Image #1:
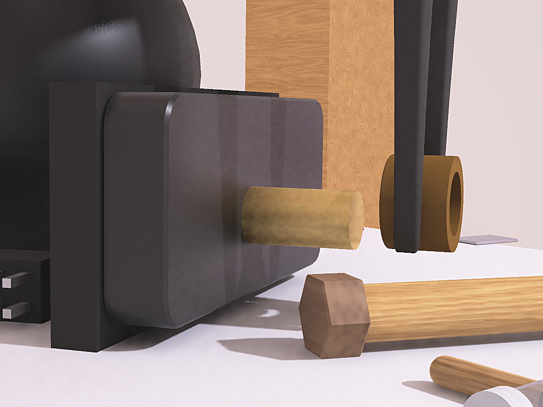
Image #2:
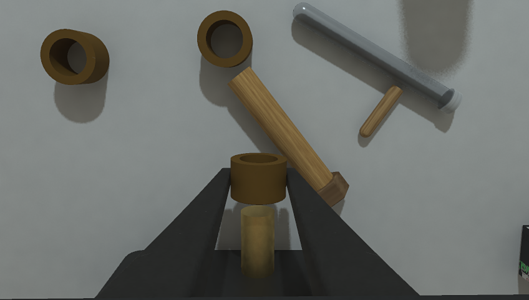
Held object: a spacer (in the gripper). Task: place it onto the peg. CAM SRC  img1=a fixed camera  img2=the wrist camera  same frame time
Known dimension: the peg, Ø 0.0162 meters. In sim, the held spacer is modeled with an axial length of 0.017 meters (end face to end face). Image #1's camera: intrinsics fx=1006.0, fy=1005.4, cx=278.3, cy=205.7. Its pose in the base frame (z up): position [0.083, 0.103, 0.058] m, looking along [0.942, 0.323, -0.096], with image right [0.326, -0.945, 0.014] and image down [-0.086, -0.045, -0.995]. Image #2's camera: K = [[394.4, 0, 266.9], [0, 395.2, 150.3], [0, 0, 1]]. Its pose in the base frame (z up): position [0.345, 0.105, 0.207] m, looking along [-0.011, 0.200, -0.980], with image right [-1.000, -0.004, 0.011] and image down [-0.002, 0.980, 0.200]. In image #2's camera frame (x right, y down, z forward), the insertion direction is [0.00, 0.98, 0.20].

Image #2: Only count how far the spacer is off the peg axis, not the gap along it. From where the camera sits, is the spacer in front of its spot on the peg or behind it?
in front

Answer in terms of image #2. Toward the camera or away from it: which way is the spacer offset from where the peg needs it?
Toward

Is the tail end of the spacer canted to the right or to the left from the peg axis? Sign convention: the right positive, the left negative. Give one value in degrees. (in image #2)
1
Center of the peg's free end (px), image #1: (356, 220)
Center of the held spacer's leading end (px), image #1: (390, 201)
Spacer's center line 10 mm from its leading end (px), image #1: (427, 203)
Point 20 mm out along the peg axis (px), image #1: (429, 224)
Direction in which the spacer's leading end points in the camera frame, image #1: [-0.94, -0.04, 0.34]
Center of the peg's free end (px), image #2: (257, 210)
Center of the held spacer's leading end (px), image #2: (258, 195)
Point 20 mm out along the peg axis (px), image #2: (257, 170)
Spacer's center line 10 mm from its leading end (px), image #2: (258, 174)
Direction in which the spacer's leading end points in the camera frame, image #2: [-0.02, 0.98, 0.20]
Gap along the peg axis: 9 mm
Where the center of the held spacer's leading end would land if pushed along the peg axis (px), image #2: (258, 215)
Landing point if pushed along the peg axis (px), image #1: (356, 200)
